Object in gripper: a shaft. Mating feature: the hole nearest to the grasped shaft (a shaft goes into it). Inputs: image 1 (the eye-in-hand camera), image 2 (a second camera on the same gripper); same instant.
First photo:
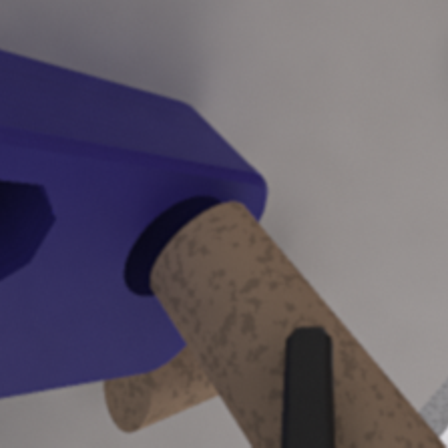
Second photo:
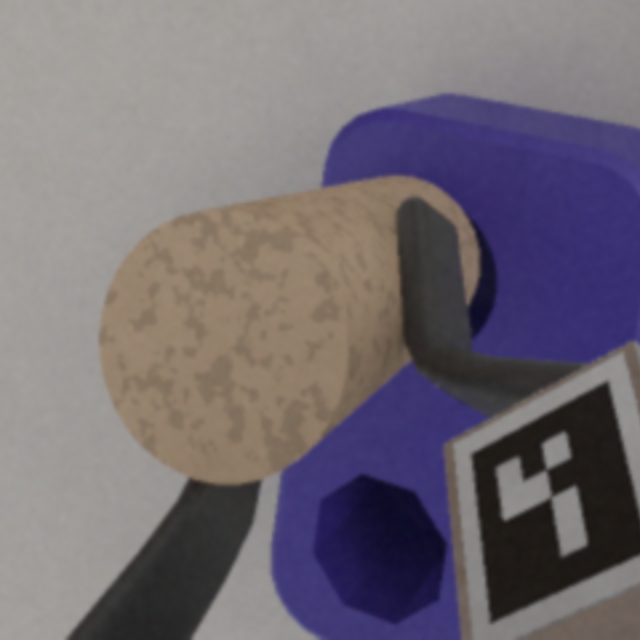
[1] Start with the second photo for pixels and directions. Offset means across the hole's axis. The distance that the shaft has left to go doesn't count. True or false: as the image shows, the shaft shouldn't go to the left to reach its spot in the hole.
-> True
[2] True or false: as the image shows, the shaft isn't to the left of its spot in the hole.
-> False
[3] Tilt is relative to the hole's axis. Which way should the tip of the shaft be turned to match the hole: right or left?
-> Right
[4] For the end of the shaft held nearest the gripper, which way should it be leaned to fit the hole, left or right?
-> left
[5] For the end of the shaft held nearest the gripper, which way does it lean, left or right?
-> right
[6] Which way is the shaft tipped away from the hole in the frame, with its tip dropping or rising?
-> dropping
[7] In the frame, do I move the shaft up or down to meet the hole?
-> down
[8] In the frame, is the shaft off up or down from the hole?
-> up
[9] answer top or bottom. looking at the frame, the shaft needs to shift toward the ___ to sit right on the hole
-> bottom
